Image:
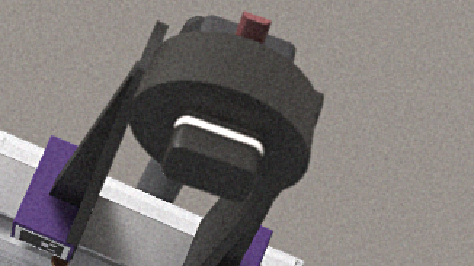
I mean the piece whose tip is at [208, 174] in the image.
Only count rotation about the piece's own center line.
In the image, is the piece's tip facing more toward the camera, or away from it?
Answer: toward
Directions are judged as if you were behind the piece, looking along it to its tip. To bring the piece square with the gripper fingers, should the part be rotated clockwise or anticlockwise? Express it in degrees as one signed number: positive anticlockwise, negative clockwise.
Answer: 5
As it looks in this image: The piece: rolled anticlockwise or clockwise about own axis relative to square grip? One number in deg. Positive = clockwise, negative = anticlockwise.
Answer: -5
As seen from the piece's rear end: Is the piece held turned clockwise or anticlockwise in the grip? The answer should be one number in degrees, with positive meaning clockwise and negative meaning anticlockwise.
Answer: 5
